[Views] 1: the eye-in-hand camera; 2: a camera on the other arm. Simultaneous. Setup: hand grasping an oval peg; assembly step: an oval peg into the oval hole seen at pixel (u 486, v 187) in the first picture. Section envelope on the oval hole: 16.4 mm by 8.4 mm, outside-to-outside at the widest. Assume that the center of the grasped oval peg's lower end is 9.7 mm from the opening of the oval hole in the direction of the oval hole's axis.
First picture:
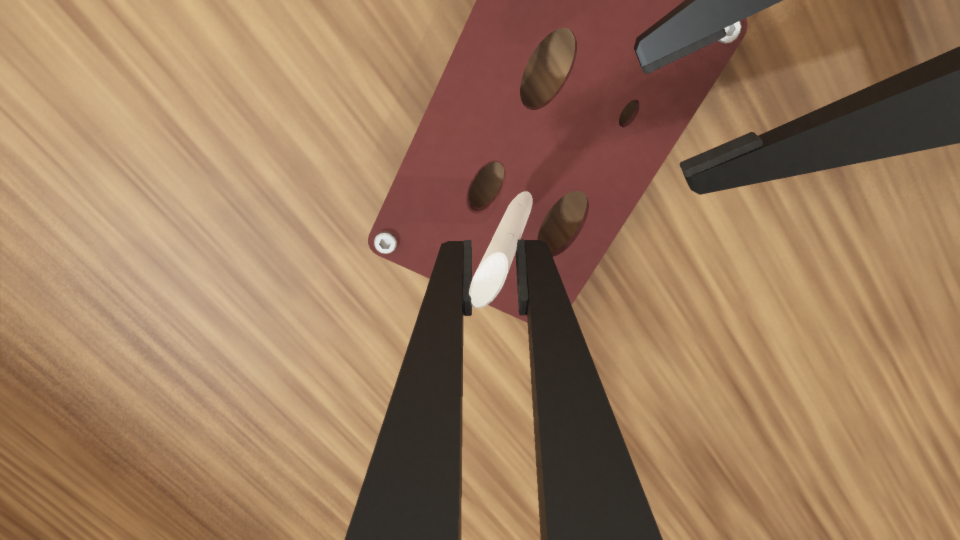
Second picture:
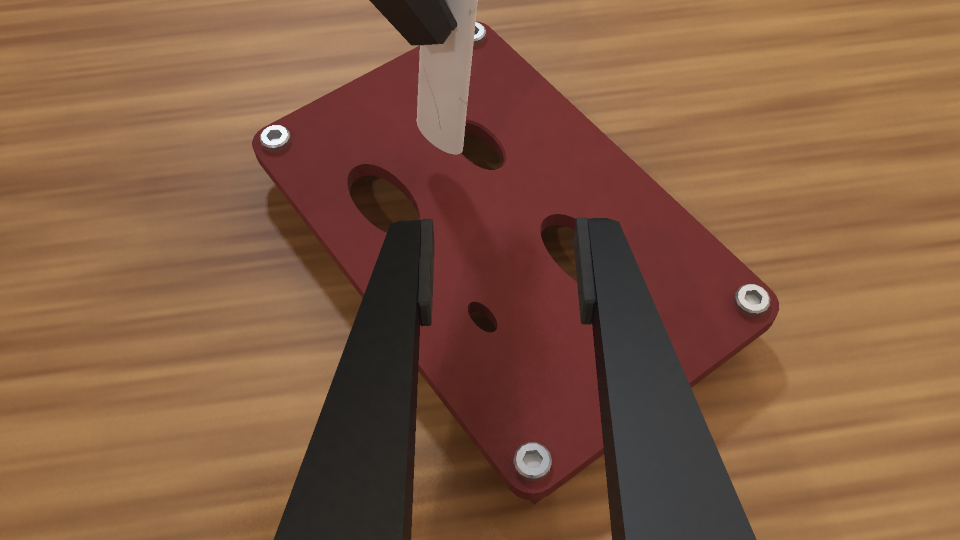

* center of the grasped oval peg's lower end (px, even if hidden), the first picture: (517, 213)
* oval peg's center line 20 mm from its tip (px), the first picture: (507, 237)
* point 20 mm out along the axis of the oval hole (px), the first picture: (485, 210)
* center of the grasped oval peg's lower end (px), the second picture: (439, 136)
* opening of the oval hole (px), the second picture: (477, 144)
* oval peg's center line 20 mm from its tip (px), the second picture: (444, 60)
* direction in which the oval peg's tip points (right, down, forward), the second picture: [-0.09, 0.64, 0.76]
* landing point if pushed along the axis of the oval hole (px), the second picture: (442, 164)
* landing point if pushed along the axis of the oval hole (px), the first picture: (516, 202)
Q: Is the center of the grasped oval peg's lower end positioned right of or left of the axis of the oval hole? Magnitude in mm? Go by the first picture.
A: 8 mm right
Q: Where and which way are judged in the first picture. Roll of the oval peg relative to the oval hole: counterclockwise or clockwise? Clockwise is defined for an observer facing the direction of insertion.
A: counterclockwise
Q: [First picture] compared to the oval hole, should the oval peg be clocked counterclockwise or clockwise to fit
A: clockwise
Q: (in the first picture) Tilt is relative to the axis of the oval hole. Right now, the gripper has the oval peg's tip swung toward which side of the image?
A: Right
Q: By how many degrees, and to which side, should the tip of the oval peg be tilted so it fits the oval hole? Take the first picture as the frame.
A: 9.6° to the left
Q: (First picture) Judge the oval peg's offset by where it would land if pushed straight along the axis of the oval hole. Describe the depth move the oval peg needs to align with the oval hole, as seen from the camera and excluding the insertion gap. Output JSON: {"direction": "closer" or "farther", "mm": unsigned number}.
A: {"direction": "closer", "mm": 5}
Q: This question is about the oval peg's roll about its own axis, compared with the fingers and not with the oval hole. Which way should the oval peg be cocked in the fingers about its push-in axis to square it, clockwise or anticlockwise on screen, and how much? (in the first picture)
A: anticlockwise, 25.6°
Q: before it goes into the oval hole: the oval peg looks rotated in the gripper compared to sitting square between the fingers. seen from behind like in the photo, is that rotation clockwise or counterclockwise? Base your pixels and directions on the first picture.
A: clockwise
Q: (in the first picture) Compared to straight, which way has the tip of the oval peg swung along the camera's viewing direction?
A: Away from the camera
